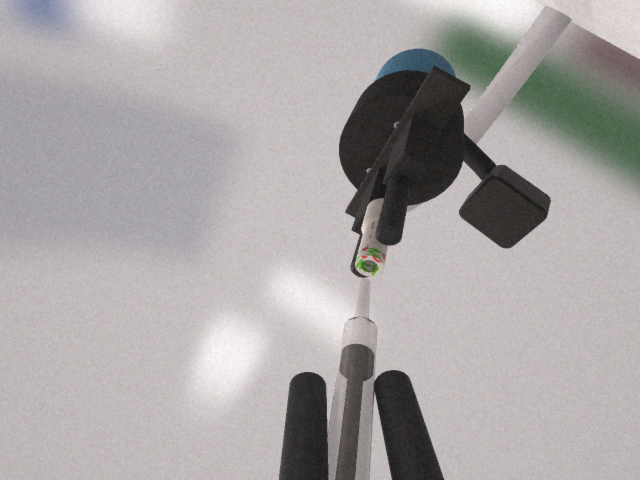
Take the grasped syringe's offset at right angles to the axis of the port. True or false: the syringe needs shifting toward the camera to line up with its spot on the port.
True
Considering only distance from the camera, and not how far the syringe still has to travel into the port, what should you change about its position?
Move it closer to the camera
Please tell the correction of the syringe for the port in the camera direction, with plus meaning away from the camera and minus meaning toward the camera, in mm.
-1 mm
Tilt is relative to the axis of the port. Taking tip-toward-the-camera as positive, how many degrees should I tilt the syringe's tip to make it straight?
7 degrees
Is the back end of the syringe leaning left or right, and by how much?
Right, 5°
